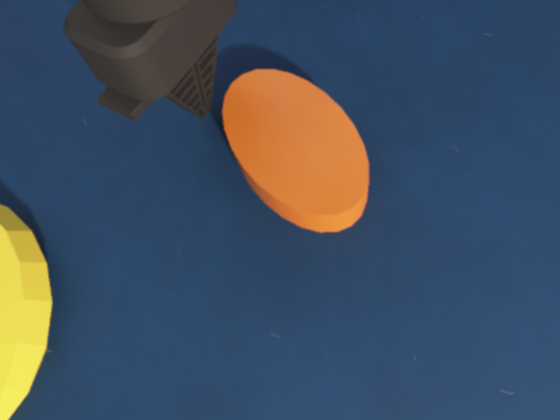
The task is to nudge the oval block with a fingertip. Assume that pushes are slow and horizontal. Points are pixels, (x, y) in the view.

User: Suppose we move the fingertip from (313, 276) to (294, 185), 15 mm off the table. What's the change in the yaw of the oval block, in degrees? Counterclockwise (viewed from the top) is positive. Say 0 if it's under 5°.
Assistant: 0
